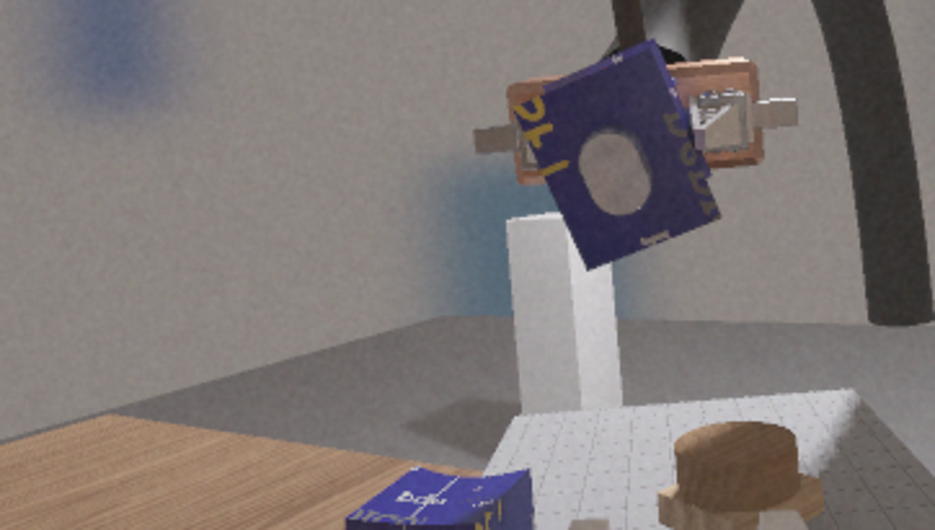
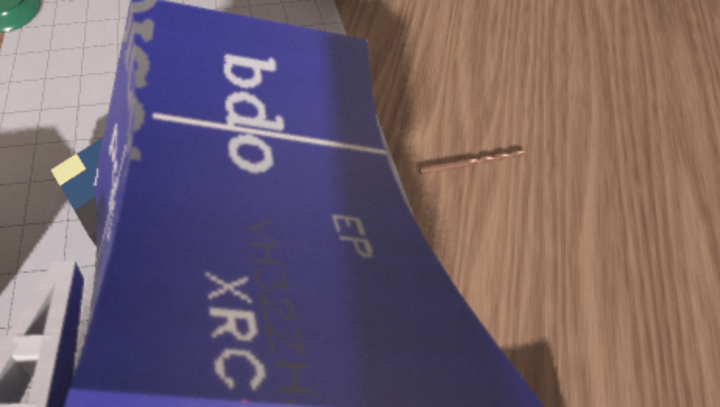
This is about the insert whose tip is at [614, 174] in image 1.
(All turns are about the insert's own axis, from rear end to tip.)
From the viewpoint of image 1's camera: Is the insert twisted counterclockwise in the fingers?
yes
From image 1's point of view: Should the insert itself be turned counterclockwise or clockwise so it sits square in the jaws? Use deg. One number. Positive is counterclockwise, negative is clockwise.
-18
